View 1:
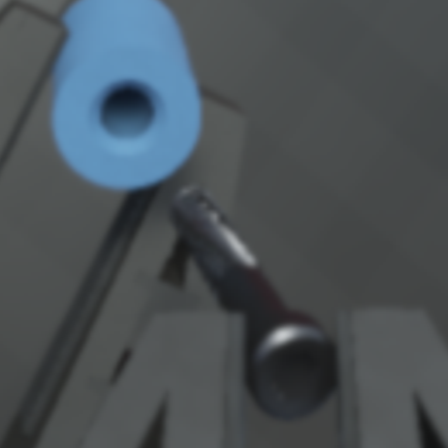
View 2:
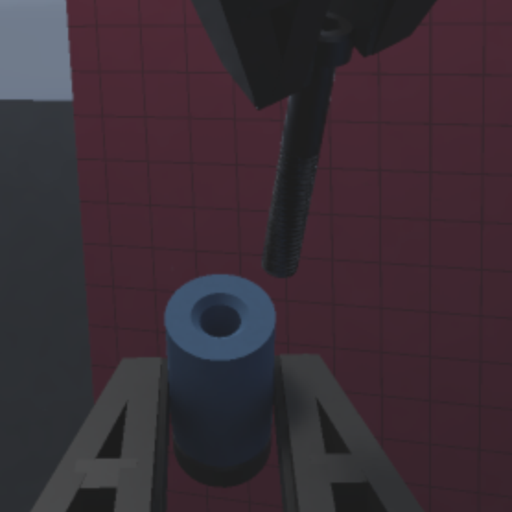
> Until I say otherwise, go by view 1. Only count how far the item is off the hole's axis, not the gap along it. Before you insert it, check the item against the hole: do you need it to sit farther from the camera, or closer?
Closer

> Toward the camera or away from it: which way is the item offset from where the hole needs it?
Away

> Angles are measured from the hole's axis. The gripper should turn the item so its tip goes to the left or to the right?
So the tip goes to the right.

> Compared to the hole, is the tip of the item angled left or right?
Left.

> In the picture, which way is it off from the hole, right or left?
right

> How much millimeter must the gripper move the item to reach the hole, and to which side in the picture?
3.8 mm to the left

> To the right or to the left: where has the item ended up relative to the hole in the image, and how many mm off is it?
To the right, 3.8 mm
